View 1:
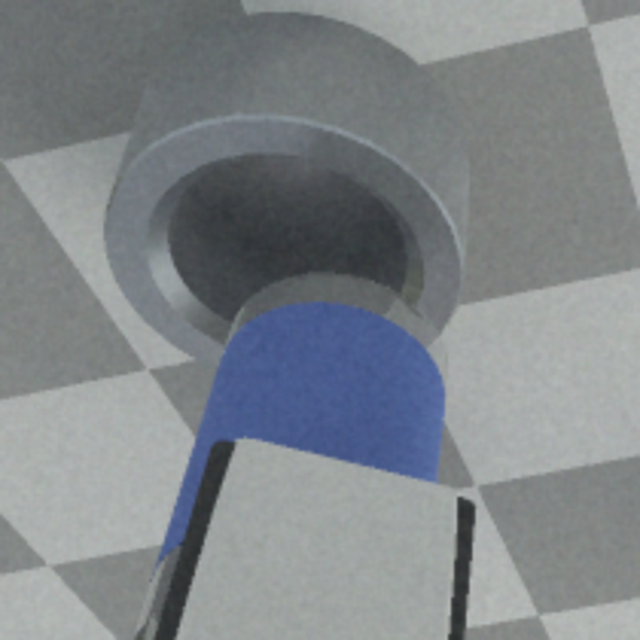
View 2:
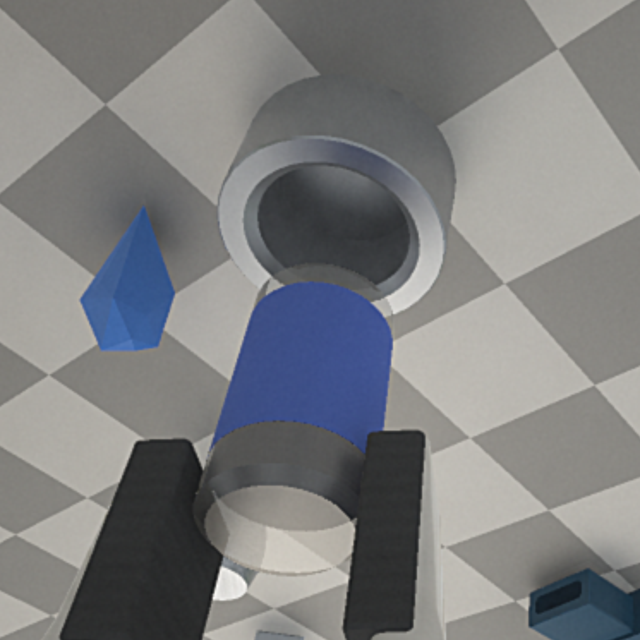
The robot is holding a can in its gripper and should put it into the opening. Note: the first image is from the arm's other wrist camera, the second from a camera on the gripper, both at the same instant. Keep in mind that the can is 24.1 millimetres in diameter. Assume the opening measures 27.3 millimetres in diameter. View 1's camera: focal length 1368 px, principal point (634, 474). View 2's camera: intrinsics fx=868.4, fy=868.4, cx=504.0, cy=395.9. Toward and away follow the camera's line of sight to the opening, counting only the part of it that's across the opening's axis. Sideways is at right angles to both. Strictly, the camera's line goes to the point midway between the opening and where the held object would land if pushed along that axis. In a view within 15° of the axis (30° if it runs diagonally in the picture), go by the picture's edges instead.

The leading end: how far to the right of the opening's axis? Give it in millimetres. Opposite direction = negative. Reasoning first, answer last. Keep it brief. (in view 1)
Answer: Leading end at (342, 350), opening at (287, 266)
Gap along the axis ≈ 11.5 mm
Pushed straight in, it lands at (351, 282)
Its miss has a component of 65.1 px right
Scale that way ≈ 8.87 px/mm
Offset = 65.1 / 8.87 = 7.3 mm
Answer: 7.3
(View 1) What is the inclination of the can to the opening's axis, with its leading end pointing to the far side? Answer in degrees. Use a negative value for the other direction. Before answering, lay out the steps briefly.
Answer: If it were straight, the can would be seen about 44° from end-on
It's seen about 40° from end-on
Its tail end leans 44 - 40 = 4° to the near side, so its leading end points to the far side
Answer: 4
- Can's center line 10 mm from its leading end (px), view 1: (329, 409)
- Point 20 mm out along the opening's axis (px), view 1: (265, 389)
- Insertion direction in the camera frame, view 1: [-0.05, -0.75, 0.66]
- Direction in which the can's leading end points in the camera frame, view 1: [-0.02, -0.69, 0.72]
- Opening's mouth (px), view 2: (332, 238)
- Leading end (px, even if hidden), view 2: (326, 313)
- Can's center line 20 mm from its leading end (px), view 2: (310, 392)
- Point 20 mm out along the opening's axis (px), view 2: (309, 314)
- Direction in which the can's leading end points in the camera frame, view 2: [-0.02, -0.69, 0.72]
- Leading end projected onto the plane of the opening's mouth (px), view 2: (338, 271)
